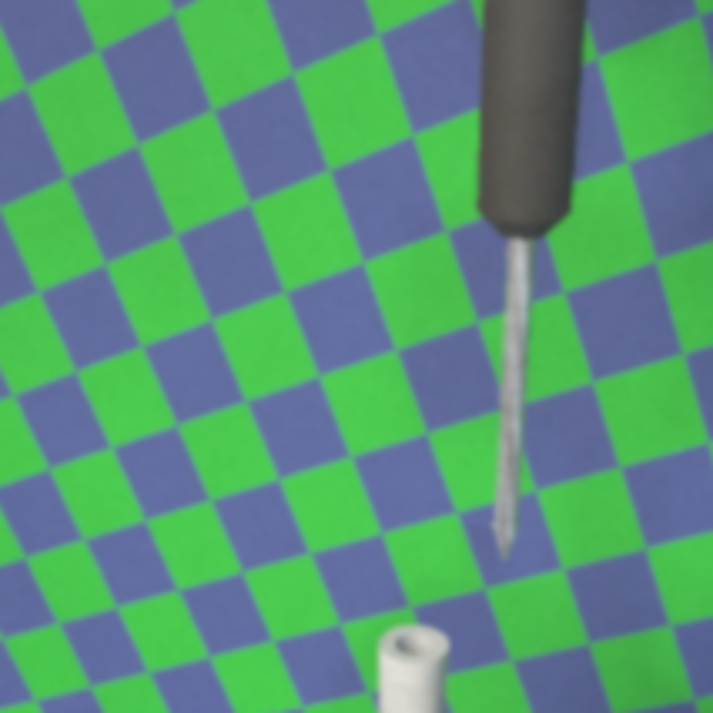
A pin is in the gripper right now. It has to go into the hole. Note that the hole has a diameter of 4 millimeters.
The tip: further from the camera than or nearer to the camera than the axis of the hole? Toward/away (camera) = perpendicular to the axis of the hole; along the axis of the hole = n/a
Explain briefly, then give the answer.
Tip at (504, 559), hole at (414, 644)
Gap along the axis ≈ 5.6 mm
Pushed straight in, it lands at (501, 605)
Its miss has a component of 42.2 px further from the camera
Scale that way ≈ 5.29 px/mm
Offset = 42.2 / 5.29 = 8.0 mm
=> further
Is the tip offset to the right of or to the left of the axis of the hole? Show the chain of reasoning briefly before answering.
Tip at (504, 559), hole at (414, 644)
Gap along the axis ≈ 5.6 mm
Pushed straight in, it lands at (501, 605)
Its miss has a component of 85.7 px to the right
Scale that way ≈ 9.8 px/mm
Offset = 85.7 / 9.8 = 8.7 mm
=> right
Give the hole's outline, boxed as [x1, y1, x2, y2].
[394, 633, 433, 655]
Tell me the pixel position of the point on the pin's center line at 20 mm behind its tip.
(514, 372)
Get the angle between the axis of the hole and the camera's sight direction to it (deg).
56
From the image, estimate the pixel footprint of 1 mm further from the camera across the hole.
5.6
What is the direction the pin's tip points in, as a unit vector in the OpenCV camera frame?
[-0.01, 0.83, 0.56]
